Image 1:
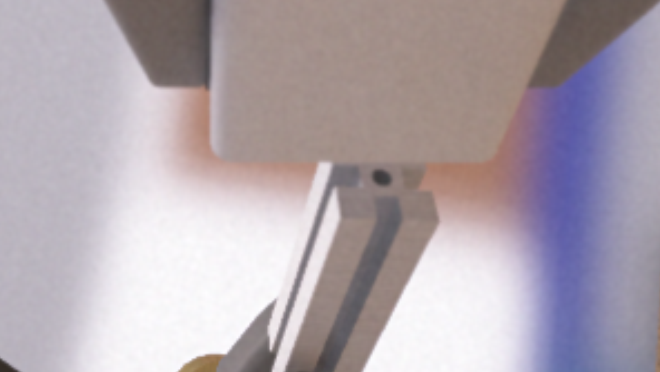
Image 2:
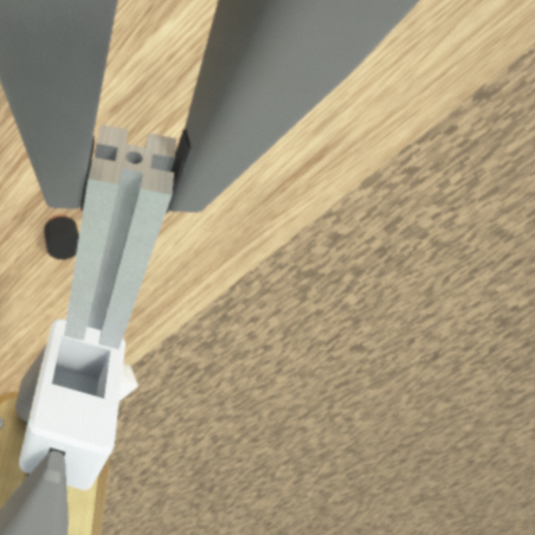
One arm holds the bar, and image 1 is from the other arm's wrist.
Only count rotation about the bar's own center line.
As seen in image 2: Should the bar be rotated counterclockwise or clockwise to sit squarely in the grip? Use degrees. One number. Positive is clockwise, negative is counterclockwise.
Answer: -12.9

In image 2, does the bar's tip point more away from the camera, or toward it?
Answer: Away
